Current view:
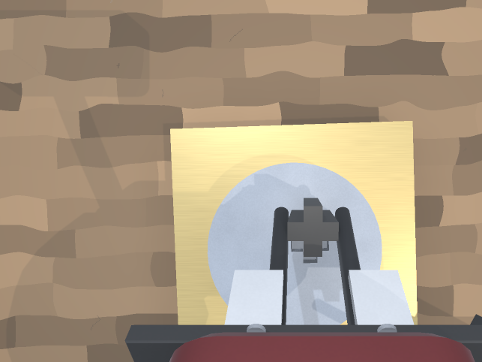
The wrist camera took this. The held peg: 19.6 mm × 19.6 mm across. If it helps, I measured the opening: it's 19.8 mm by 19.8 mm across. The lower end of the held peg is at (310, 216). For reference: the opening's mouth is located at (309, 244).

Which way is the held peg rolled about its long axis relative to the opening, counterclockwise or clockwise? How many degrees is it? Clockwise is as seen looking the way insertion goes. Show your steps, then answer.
Across its tip, its midline runs from (291, 216) to (329, 216)
Matched to the opening, that would run from (291, 217) to (329, 216)
So it's rolled about 2° clockwise
=> Clockwise, 2°

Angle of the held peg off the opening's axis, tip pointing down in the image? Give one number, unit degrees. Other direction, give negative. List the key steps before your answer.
Tip at (310, 216)
50 mm back along its center line: (313, 231)
If it were straight, that would be at (314, 218)
The difference has a component of 13.0 px down in the image
At about 2.6 px/mm, that's 13.0 / 2.6 = 5.0 mm
Its tail end leans asin(5.0 / 50) = 6° that way, so its tip points up in the image
=> -6

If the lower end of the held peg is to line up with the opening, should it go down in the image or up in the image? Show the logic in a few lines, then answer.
Tip at (310, 216), opening at (309, 244)
Gap along the axis ≈ 2.1 mm
Pushed straight in, it lands at (310, 216)
Its miss has a component of 27.2 px up in the image
Scale that way ≈ 1.92 px/mm
Offset = 27.2 / 1.92 = 14.2 mm
=> Down
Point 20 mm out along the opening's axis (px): (311, 247)
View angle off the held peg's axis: 7°
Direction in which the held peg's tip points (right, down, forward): [0.02, -0.13, 0.99]
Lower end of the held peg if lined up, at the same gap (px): (309, 244)
